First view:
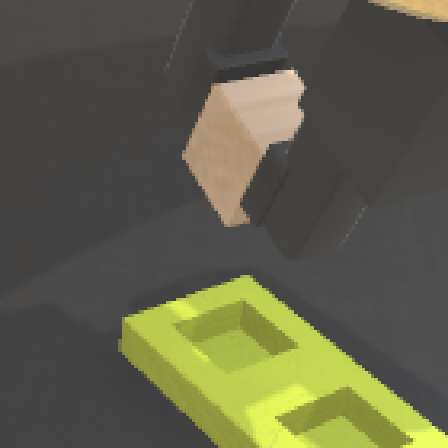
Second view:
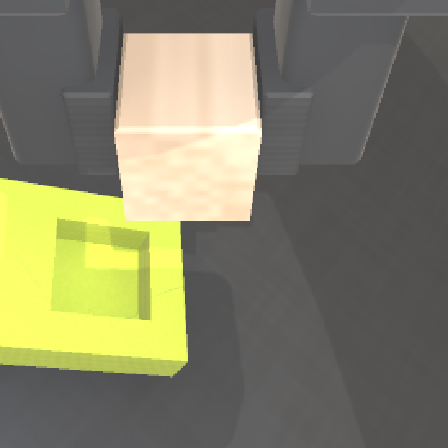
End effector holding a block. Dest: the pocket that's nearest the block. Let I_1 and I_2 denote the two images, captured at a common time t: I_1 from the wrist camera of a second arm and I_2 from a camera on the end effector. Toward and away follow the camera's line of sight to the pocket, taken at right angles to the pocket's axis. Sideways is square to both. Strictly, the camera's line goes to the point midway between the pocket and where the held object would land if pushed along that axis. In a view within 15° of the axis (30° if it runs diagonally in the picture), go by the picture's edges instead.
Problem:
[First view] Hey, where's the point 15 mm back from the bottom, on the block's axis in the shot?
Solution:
(266, 134)
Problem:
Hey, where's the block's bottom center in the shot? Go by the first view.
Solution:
(242, 183)
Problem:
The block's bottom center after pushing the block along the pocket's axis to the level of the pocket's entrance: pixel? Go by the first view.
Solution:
(224, 325)
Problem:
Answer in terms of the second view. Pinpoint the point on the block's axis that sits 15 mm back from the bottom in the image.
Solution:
(188, 110)
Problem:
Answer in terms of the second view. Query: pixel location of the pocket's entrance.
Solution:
(103, 268)
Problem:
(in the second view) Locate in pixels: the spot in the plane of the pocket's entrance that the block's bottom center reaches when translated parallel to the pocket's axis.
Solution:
(122, 270)
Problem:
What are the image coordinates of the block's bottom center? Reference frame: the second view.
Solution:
(188, 172)
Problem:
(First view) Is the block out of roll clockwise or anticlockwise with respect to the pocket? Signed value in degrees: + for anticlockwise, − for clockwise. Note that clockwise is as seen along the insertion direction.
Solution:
-3.4
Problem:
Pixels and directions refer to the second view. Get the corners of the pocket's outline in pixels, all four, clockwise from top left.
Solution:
(57, 218), (149, 231), (151, 321), (50, 310)
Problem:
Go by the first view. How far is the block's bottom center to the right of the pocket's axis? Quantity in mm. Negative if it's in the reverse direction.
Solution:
-2.6
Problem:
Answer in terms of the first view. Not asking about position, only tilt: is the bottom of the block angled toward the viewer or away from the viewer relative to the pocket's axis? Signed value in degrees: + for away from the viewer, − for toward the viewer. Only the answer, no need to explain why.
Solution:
+16.9
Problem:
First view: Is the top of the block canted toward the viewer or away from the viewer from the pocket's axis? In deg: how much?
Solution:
16.9° toward
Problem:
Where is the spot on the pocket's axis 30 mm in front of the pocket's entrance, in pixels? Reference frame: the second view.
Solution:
(153, 186)
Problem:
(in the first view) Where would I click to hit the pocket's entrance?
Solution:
(235, 335)
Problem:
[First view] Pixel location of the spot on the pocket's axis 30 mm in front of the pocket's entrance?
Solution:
(251, 216)
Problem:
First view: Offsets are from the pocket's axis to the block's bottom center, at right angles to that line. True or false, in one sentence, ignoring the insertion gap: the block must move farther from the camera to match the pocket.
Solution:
False, it must not move farther from the camera.
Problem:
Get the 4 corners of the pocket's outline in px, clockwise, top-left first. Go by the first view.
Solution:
(171, 324), (243, 299), (299, 346), (226, 374)
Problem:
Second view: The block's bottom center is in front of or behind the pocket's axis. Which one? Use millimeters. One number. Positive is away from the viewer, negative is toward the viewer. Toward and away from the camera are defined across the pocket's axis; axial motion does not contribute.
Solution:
+1.9
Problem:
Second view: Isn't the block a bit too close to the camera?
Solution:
No
